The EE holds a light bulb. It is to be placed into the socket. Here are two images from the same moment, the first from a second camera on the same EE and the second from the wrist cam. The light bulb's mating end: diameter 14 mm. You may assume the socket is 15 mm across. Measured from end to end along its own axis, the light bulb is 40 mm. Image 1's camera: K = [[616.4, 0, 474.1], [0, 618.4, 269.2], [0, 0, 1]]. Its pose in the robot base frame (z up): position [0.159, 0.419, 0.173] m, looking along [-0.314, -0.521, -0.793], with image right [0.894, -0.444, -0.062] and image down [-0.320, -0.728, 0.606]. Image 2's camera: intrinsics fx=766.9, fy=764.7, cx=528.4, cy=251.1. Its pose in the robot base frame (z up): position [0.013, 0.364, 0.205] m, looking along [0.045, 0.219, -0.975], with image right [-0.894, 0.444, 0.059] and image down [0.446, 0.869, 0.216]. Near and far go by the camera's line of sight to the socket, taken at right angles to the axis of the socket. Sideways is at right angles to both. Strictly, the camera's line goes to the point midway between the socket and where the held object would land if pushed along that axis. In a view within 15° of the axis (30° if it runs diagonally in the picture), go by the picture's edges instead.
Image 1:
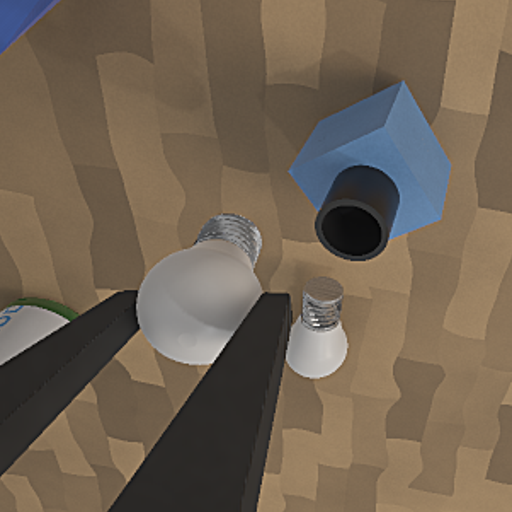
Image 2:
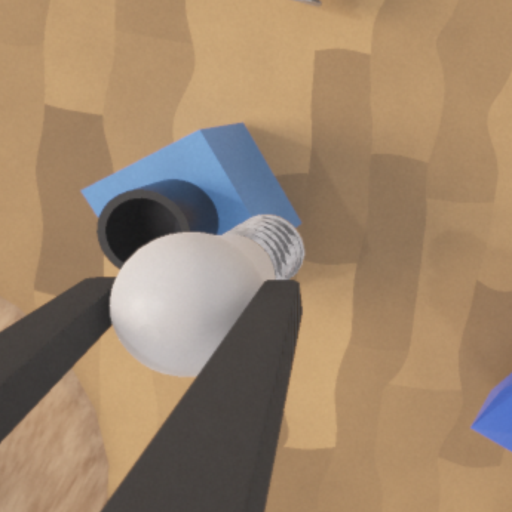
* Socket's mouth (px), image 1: [351, 231]
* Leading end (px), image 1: [232, 238]
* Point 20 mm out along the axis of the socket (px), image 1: [331, 282]
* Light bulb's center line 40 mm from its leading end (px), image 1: [187, 339]
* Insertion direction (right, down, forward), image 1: [0.06, -0.61, 0.79]
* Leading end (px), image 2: [272, 246]
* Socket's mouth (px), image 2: [143, 234]
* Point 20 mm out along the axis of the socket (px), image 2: [95, 256]
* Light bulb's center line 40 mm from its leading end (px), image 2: [150, 333]
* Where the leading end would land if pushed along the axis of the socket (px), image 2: [281, 239]
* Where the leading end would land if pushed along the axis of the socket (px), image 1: [242, 222]

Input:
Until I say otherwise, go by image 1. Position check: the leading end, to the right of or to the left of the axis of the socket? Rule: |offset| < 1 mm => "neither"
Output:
Left

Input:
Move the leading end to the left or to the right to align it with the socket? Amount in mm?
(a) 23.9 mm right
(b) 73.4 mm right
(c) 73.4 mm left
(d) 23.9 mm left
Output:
a

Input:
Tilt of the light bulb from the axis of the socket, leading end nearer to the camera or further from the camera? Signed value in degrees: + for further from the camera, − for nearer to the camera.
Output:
11.5

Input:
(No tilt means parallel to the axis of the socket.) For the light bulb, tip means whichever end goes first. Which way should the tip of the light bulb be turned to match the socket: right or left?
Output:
Right

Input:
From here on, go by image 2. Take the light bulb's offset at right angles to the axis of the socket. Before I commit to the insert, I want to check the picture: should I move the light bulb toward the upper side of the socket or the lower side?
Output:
Move it toward the upper side in the picture.

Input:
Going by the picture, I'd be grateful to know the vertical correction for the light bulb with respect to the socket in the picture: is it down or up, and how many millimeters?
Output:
Up, 14.5 mm
